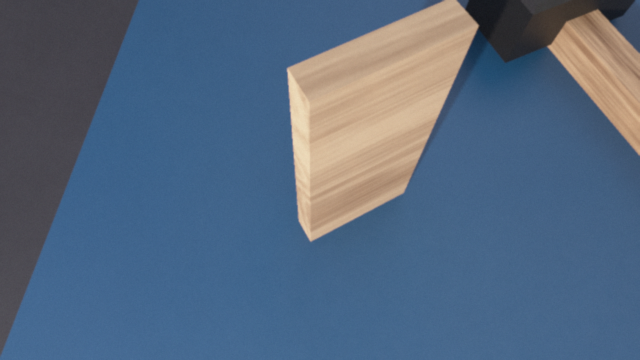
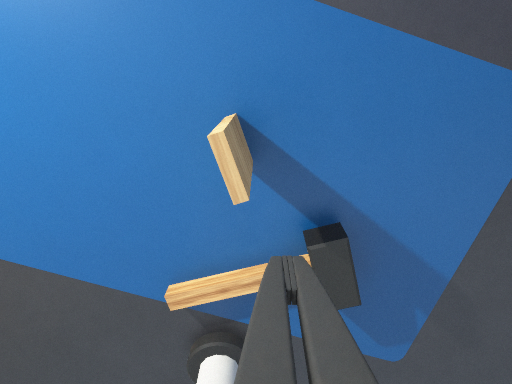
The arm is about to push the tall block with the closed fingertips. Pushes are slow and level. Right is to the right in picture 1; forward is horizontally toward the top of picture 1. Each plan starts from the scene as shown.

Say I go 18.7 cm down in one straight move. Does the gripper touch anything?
Yes.

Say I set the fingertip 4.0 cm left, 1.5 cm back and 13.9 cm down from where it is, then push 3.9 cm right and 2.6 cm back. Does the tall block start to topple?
Yes.

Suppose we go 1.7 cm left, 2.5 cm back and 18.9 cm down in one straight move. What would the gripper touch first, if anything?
The tall block
